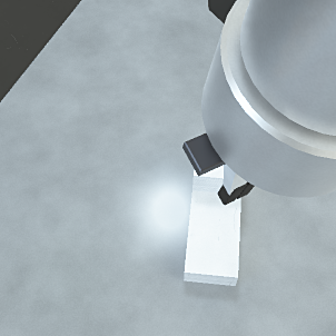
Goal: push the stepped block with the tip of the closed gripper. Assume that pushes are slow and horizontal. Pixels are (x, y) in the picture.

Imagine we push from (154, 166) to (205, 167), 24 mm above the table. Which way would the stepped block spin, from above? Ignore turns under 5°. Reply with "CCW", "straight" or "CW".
CW
